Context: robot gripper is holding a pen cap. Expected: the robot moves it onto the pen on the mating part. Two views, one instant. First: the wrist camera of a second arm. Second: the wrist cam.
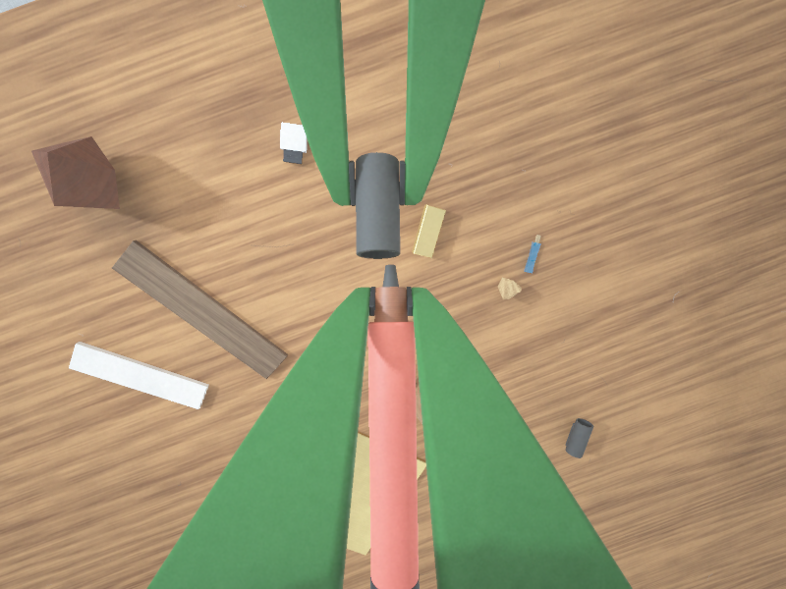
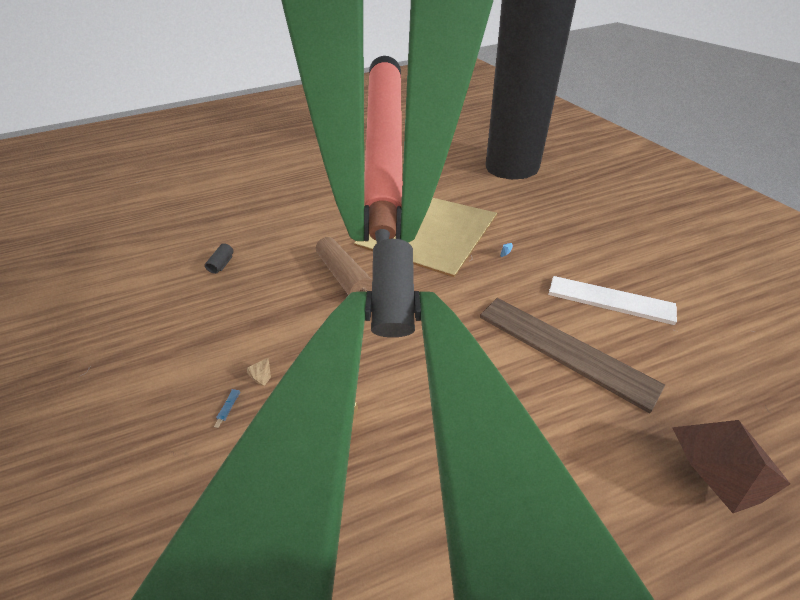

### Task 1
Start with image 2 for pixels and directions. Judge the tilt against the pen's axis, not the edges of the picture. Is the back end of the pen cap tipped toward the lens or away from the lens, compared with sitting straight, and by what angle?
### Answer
Away from the lens, 3.1°

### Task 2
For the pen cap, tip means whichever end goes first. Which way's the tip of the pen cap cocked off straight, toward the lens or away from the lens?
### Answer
Toward

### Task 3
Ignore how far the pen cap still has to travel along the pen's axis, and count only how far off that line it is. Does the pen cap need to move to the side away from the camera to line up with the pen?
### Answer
Yes

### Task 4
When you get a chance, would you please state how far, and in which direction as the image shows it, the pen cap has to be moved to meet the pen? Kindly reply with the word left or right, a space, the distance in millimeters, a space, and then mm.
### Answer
left 4.5 mm

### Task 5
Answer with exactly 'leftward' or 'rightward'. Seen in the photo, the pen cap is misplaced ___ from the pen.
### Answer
rightward
